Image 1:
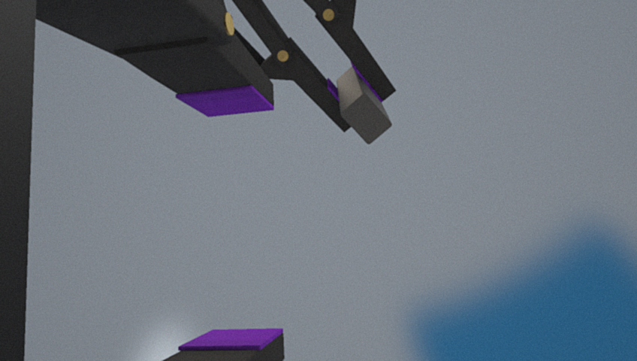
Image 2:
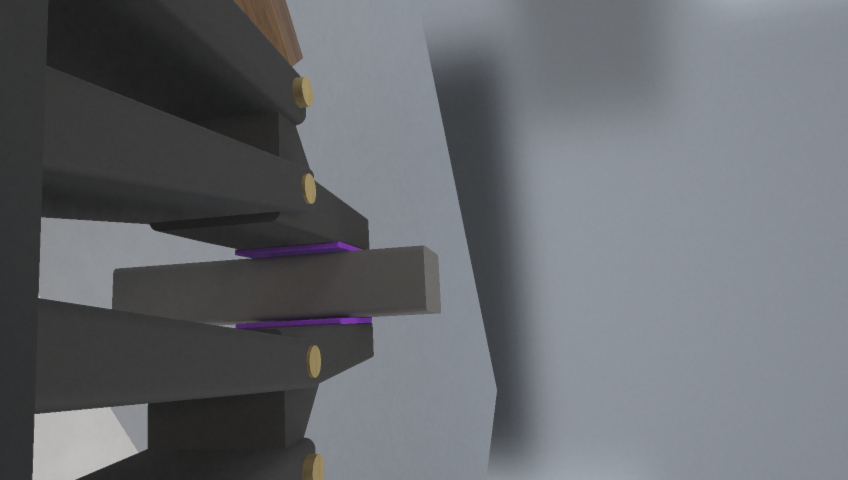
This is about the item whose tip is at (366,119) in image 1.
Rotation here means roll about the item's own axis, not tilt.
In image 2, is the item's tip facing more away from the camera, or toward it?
away
